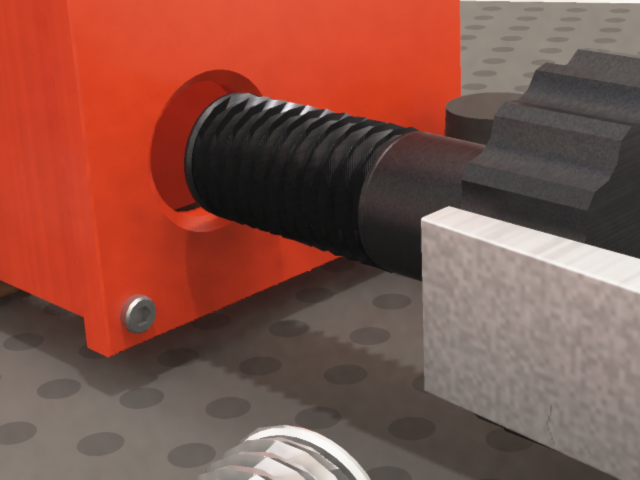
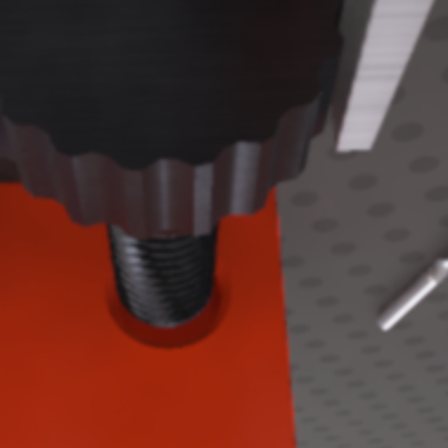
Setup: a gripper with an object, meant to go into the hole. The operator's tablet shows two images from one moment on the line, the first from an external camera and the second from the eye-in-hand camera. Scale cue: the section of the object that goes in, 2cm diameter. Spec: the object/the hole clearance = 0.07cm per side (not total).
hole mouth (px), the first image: (213, 151)
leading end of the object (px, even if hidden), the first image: (230, 154)
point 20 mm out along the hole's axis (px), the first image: (304, 176)
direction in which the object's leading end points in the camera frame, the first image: [-0.71, -0.22, 0.67]
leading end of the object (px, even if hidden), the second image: (165, 284)
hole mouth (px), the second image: (168, 290)
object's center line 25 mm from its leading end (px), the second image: (162, 220)
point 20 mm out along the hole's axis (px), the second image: (167, 242)
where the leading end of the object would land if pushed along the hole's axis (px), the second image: (165, 291)
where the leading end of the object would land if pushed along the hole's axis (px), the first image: (216, 150)
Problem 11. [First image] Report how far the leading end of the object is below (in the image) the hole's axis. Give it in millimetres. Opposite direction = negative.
0
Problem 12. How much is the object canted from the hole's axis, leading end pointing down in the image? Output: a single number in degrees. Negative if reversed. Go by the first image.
0
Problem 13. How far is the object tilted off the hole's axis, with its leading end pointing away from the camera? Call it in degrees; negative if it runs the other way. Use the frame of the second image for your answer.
0
